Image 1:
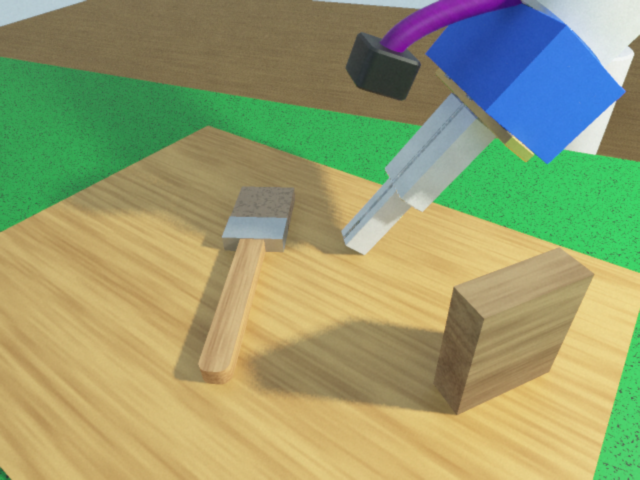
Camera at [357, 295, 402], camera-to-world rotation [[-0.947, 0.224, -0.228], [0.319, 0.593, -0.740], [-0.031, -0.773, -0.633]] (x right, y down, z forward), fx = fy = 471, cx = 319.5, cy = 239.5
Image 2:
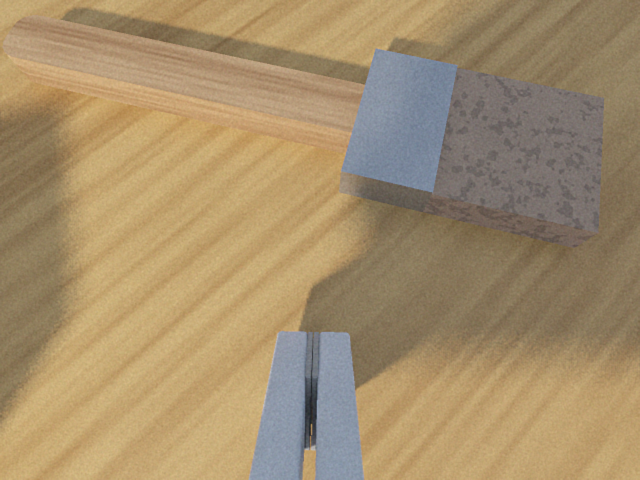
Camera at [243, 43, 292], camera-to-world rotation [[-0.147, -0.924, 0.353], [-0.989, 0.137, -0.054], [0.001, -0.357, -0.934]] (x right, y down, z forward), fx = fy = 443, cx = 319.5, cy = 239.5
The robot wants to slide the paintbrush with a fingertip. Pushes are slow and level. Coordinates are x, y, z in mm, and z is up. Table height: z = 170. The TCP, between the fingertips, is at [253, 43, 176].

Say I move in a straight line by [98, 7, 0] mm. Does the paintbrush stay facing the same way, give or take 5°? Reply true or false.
false

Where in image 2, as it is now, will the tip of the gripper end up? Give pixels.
[251, 64]

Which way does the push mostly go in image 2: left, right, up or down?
up
